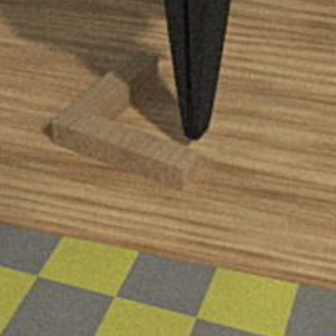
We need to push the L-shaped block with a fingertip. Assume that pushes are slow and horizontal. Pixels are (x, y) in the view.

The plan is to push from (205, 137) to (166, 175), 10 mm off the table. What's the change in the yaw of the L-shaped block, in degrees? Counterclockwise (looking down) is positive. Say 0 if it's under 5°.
-22
